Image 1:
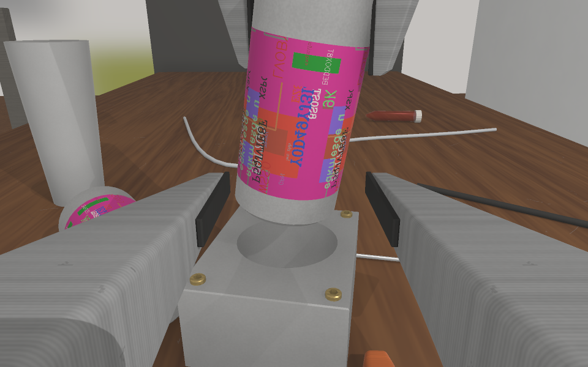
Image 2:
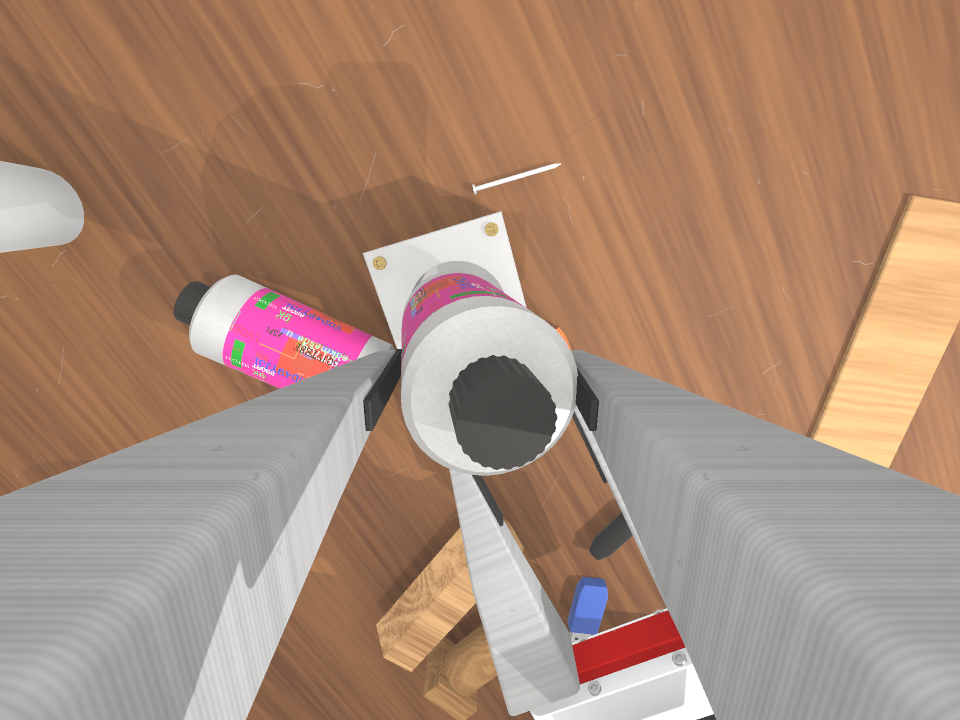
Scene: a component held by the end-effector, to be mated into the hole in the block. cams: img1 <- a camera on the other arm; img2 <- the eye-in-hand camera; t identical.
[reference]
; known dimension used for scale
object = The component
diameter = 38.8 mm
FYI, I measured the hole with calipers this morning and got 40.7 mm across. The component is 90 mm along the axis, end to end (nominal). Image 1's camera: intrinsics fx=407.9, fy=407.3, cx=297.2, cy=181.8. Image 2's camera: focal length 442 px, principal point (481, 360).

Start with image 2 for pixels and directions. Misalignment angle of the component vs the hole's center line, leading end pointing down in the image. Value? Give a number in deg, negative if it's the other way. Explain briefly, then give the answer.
Leading end at (454, 322)
50 mm back along its center line: (474, 360)
If it were straight, that would be at (443, 362)
The difference has a component of 1.1 px up in the image
At about 3.54 px/mm, that's 1.1 / 3.54 = 0.3 mm
Its rear end leans asin(0.3 / 50) = 0° that way
Answer: 0

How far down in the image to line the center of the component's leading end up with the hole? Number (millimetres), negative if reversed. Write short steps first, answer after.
Leading end at (454, 322), hole at (458, 311)
Gap along the axis ≈ 16.9 mm
Pushed straight in, it lands at (456, 313)
Its miss has a component of 2.0 px down in the image
Scale that way ≈ 2.39 px/mm
Offset = 2.0 / 2.39 = 0.8 mm
Answer: -0.8
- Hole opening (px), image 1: (287, 240)
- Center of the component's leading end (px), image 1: (284, 202)
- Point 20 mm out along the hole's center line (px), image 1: (286, 194)
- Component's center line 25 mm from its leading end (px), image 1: (294, 142)
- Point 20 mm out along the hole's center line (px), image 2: (455, 321)
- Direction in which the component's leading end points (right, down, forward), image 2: [-0.17, -0.29, 0.94]
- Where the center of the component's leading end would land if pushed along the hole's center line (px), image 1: (285, 240)

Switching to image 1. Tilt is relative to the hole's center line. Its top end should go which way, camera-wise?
Away from the camera.

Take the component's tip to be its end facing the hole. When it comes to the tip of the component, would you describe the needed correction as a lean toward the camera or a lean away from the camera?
Toward

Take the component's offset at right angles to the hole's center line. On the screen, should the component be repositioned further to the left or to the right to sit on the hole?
It should be repositioned further to the right.

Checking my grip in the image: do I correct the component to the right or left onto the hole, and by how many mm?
Right, 0.9 mm
